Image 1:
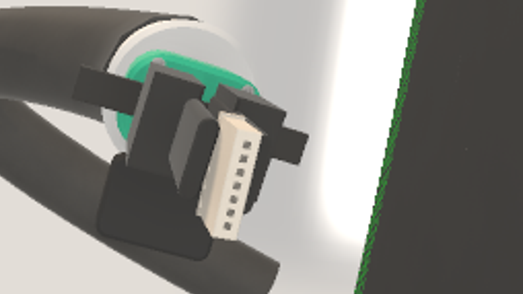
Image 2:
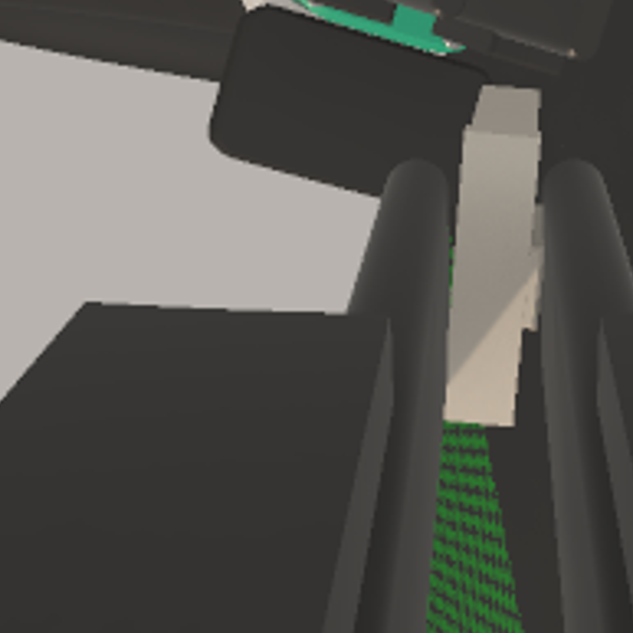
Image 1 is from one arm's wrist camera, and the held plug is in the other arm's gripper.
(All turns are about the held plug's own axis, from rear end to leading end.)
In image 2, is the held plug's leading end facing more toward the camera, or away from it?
Away
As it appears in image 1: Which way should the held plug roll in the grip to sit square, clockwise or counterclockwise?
Clockwise
